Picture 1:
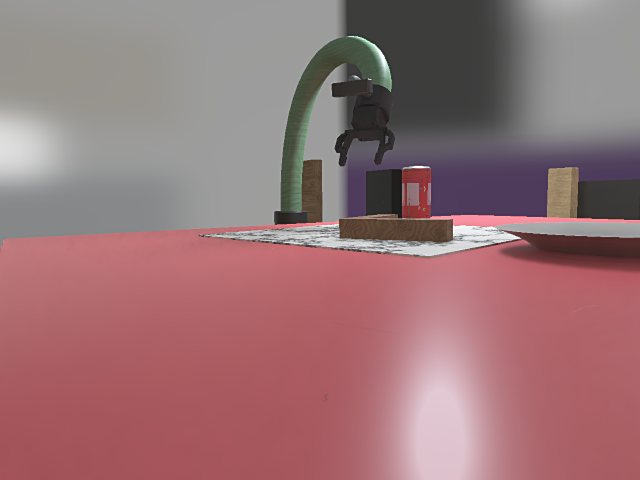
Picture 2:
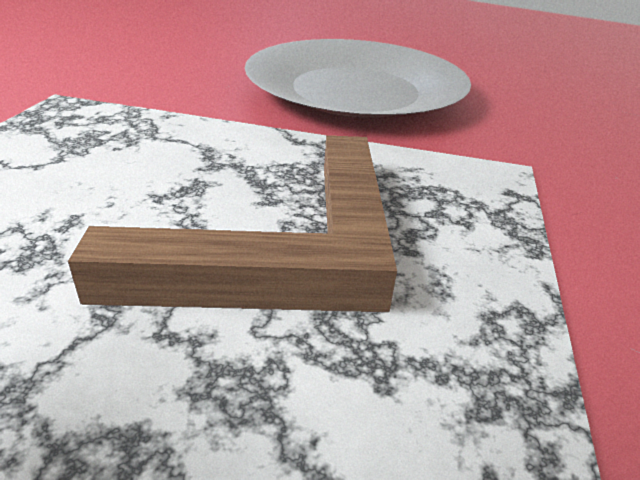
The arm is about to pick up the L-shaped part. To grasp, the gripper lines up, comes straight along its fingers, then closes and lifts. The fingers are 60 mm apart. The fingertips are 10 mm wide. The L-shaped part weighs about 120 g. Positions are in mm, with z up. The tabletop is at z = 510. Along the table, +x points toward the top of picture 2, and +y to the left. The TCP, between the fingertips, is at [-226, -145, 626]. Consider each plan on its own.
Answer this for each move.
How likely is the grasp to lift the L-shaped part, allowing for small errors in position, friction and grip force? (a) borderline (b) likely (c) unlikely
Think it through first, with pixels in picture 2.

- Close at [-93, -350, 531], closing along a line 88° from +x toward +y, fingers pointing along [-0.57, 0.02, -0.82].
Open fingertips: [303, 210] and [411, 218]
Their height above the table: 21 mm
Way in: clear.
The fingers overlap it by 10 mm from their tips.
Width at the pads: 28 mm
Once gripped, the pads press on it head-on.
Weight: about 120 g
Center of mass: [294, 233]
The pads can hold that.
Answer: b

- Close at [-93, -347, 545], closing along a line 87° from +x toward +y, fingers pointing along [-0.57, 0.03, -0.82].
Open fingertips: [298, 188] and [408, 197]
Their height above the table: 35 mm
Way in: clear.
Between the pads: nothing. They close 6 mm short of it.
Answer: c

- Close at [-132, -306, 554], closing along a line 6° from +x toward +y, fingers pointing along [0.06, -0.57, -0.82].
Open fingertips: [271, 182] and [274, 254]
Their height above the table: 44 mm
Way in: clear.
Between the pads: nothing. They close 18 mm short of it.
Answer: c

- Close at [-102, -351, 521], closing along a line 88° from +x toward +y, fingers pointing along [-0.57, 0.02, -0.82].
Open fingertips: [303, 235] and [410, 242]
Their height above the table: 11 mm
Way in: clear.
The fingers overlap it by 23 mm from their tips.
Width at the pads: 29 mm
Once gripped, the pads press on it head-on.
Weight: about 120 g
Center of mass: [294, 233]
The pads can hold that.
Answer: b

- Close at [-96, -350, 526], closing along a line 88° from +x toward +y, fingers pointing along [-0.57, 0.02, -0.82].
Open fingertips: [303, 222] and [409, 229]
Their height above the table: 16 mm
Way in: clear.
The fingers overlap it by 17 mm from their tips.
Width at the pads: 28 mm
Once gripped, the pads press on it head-on.
Weight: about 120 g
Center of mass: [294, 233]
The pads can hold that.
Answer: b

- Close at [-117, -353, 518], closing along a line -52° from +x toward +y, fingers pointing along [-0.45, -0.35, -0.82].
Open fingertips: [317, 280] and [401, 241]
Their height above the table: 8 mm
Way in: a finger hits the L-shaped part at [291, 233].
Answer: c

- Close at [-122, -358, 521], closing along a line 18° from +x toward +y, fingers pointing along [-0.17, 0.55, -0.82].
Open fingertips: [353, 229] and [396, 299]
Their height above the table: 11 mm
Way in: a finger hits the L-shaped part at [380, 198].
Answer: c
